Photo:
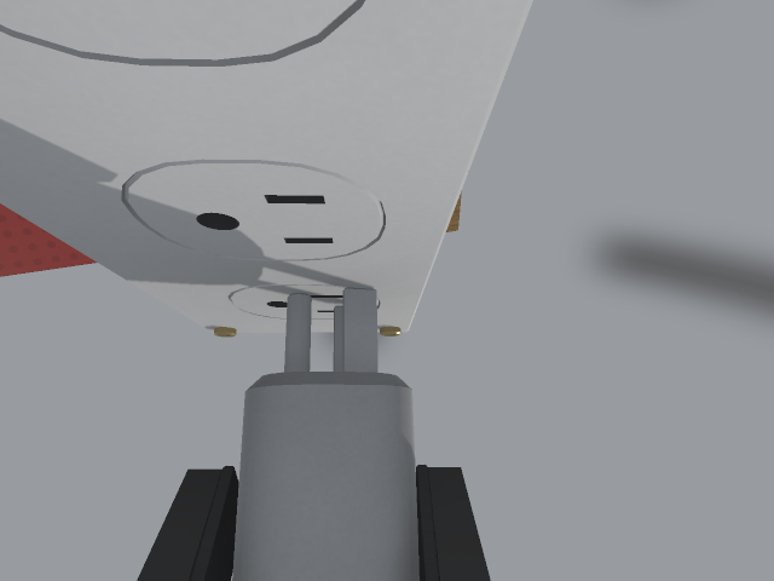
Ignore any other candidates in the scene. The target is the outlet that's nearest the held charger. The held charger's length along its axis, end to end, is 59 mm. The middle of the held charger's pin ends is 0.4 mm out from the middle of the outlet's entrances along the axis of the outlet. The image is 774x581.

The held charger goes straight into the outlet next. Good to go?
No. Twist the held charger 12 deg anticlockwise, as seen from its tail end. Shift the held charger 5 mm to the left and 8 mm further from the camera. Then push it straight in.

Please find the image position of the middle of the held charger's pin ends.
(329, 296)

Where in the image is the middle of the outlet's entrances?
(306, 304)

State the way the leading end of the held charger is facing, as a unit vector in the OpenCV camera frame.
[-0.02, -0.95, 0.31]

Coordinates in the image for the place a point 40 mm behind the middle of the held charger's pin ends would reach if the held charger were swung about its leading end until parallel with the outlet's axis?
(323, 512)

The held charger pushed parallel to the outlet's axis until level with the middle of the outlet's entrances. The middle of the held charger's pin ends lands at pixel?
(329, 295)
